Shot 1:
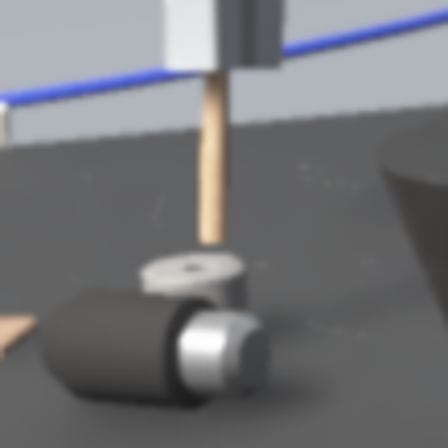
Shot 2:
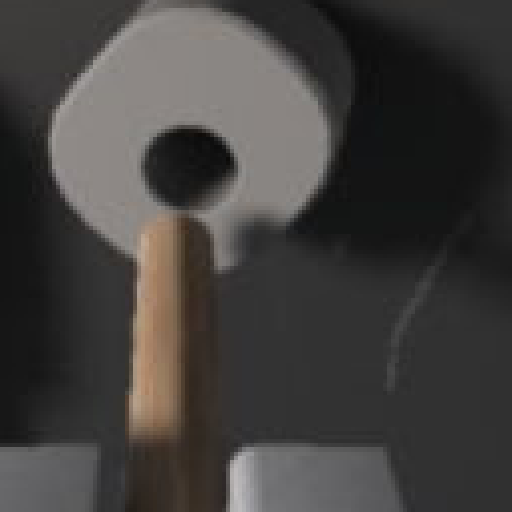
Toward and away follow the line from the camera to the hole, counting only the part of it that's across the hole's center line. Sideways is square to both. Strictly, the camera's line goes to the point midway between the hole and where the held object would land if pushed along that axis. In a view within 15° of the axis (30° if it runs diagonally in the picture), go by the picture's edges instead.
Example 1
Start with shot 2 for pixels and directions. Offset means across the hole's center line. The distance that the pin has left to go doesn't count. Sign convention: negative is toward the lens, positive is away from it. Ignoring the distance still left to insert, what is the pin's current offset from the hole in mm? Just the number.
3.8
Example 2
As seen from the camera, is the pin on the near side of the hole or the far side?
far
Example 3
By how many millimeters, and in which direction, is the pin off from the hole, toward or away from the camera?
3.8 mm away from the camera
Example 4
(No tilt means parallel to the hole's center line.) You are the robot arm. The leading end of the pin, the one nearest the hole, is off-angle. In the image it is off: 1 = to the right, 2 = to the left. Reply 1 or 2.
2
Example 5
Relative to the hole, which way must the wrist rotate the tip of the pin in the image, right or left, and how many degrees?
Right, 10 degrees
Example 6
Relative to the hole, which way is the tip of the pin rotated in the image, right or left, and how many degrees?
Left, 10 degrees
